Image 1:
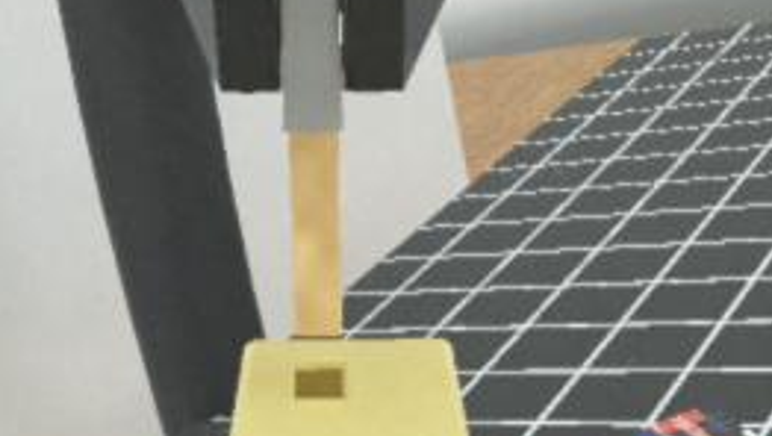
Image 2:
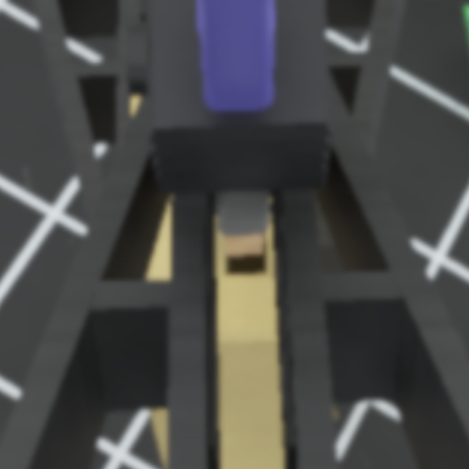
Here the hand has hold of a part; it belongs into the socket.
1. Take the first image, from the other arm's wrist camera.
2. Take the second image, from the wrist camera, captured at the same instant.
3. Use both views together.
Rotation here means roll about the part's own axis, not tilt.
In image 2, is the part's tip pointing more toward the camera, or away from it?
away
